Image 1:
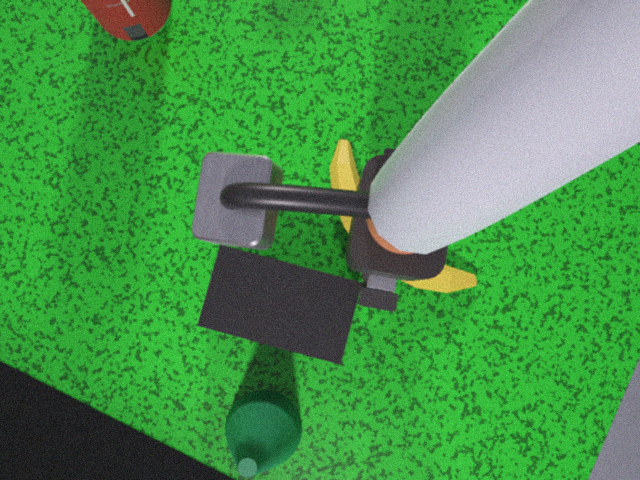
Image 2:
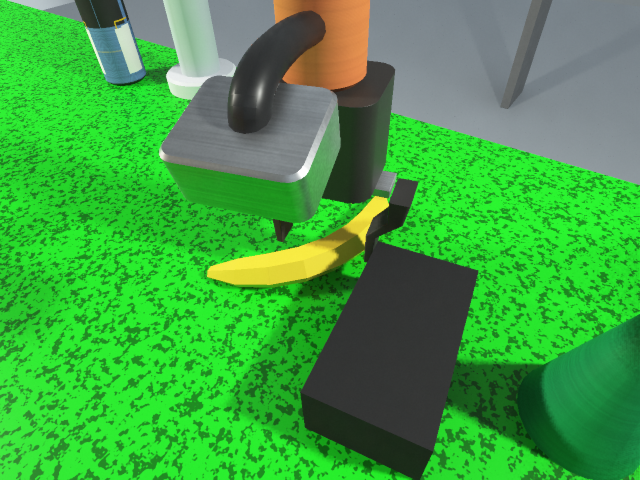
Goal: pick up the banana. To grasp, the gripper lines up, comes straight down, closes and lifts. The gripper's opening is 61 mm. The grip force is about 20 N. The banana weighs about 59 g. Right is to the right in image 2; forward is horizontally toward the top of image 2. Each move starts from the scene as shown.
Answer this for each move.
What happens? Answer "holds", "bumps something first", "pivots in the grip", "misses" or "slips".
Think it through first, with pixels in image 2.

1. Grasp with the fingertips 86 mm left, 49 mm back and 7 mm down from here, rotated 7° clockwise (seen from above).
Open fingertips: (162, 288) and (234, 322)
Their height above the table: 12 mm
Way in: clear.
Between the pads: nothing. They close 18 mm to the side of it.
Answer: misses

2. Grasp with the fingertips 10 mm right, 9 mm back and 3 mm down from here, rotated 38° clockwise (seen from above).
Open fingertips: (317, 229) and (365, 281)
Their height above the table: 16 mm
Way in: a finger hits the block at (385, 252).
Answer: bumps something first
